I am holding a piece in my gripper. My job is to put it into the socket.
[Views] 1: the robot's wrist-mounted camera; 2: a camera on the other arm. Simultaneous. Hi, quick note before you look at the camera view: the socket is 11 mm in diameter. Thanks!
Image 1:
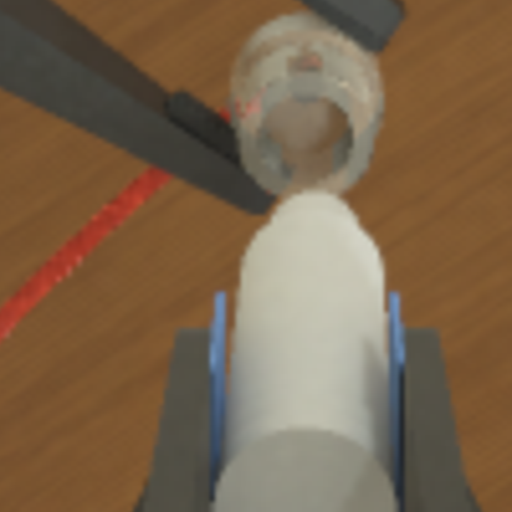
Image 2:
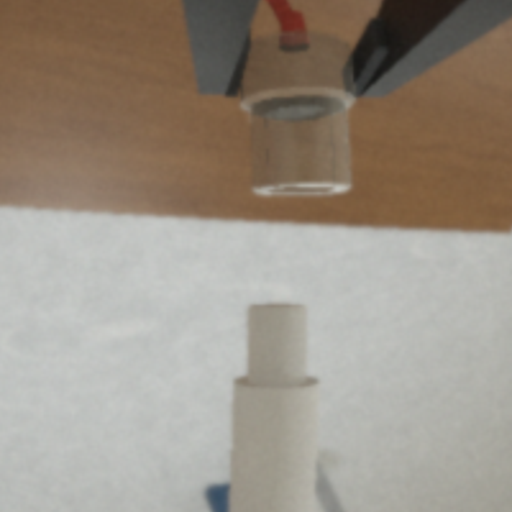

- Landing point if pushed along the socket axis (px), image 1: [313, 180]
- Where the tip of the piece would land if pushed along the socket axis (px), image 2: [275, 192]
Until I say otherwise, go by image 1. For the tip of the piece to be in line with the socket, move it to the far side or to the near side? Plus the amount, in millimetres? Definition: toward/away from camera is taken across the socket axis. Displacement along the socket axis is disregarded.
4.9 mm to the near side
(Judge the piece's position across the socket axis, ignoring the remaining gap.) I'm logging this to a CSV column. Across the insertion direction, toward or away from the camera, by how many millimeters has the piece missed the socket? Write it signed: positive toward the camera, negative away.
-4.9
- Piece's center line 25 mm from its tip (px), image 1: [310, 324]
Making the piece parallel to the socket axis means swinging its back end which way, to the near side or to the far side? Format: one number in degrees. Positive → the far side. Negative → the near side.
0
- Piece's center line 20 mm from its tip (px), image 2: [275, 424]
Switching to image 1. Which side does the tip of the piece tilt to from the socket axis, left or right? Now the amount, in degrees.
1 degree right
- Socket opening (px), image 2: [301, 190]
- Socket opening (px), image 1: [306, 139]
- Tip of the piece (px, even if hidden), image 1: [313, 234]
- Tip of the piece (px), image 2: [277, 305]
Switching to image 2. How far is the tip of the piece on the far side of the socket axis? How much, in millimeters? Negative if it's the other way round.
2.6
